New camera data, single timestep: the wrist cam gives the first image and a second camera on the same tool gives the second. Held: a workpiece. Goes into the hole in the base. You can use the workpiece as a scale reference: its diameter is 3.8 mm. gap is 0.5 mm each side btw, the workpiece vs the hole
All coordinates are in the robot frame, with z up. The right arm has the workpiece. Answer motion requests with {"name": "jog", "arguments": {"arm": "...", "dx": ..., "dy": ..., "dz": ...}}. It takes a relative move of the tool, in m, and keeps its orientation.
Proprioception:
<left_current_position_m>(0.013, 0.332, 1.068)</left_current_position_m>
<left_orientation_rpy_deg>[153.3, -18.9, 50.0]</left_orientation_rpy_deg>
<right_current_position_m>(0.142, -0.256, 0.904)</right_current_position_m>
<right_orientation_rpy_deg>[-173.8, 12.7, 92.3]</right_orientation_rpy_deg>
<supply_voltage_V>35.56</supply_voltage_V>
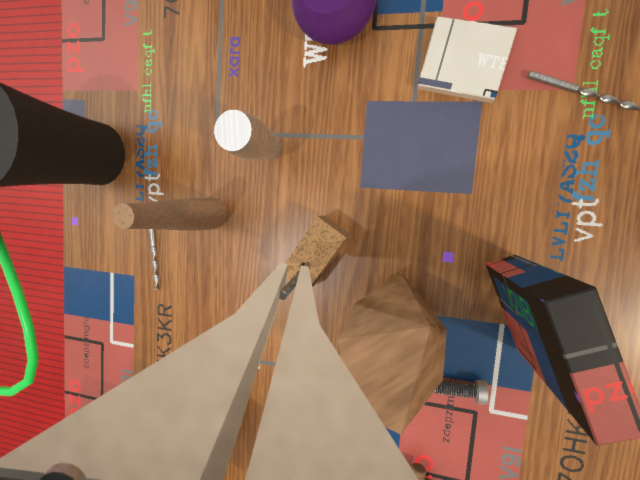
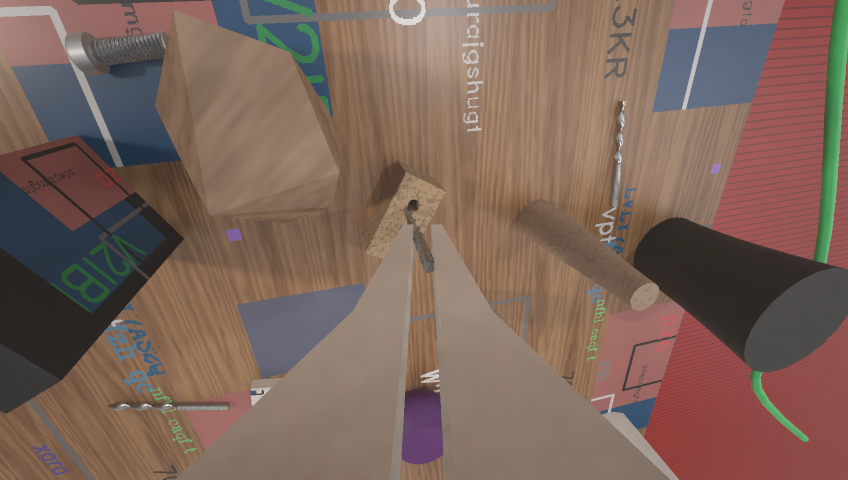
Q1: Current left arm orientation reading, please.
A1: [153.3, -18.9, 50.0]

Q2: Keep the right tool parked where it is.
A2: {"name": "jog", "arguments": {"arm": "right", "dx": 0.000, "dy": 0.000, "dz": 0.000}}
